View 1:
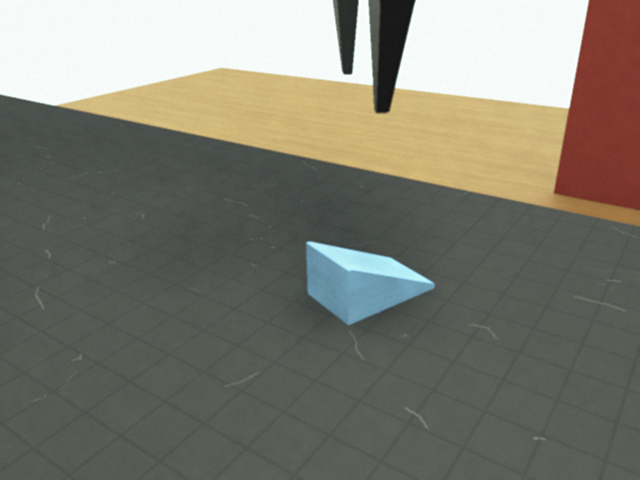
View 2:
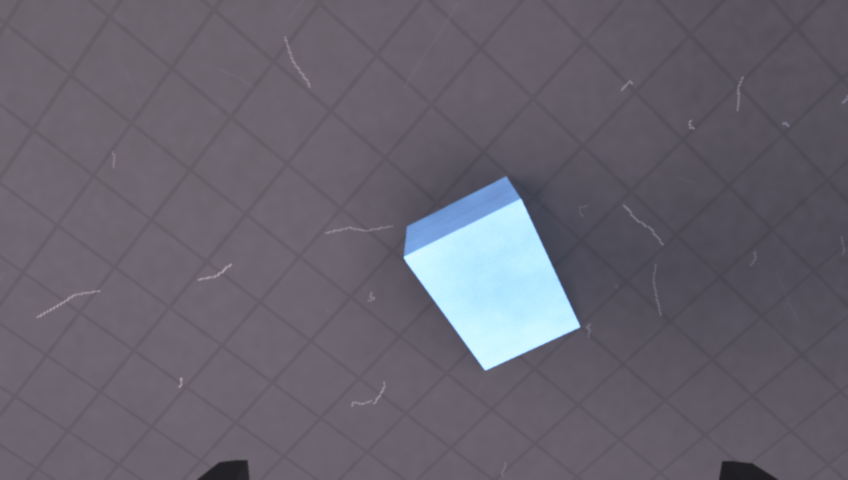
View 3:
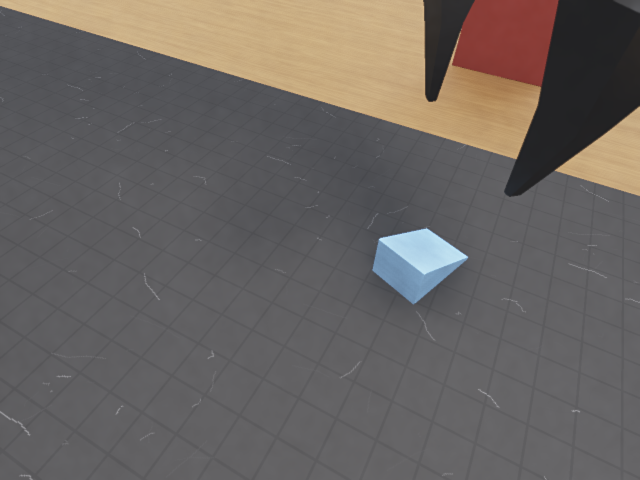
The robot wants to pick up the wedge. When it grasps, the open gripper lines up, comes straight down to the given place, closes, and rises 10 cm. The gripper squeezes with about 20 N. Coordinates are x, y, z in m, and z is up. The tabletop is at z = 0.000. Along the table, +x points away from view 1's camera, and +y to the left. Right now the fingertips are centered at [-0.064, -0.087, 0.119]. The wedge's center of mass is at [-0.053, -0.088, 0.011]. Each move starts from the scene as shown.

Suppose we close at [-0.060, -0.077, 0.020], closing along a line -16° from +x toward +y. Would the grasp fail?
Yes

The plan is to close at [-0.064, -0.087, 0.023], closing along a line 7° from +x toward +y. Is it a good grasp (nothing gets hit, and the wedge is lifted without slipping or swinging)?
No
